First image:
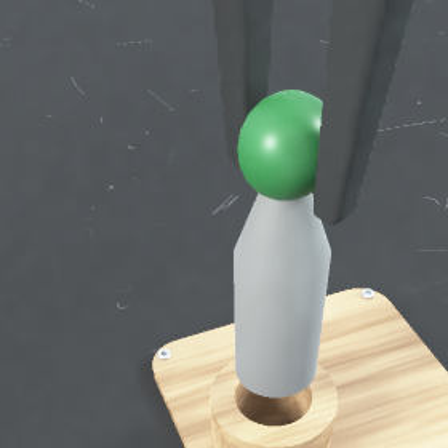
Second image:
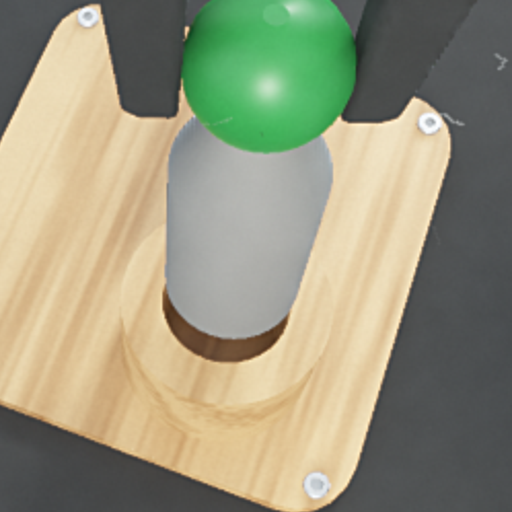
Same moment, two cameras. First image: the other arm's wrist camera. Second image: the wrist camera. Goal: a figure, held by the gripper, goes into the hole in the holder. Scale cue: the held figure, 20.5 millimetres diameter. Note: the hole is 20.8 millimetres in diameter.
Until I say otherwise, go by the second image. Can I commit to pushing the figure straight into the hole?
Yes. It's lined up and straight, so push it straight in.
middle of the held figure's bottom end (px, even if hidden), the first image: (275, 368)
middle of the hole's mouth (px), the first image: (273, 396)
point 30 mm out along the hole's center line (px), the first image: (279, 311)
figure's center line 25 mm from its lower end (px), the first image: (279, 291)
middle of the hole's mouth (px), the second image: (226, 301)
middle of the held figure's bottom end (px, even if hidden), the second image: (231, 276)
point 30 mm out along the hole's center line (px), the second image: (243, 223)
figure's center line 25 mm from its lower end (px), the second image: (244, 204)
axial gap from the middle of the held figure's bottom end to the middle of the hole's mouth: 10.6 mm
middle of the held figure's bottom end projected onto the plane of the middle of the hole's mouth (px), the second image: (226, 301)
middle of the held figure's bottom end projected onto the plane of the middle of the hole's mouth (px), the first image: (273, 396)
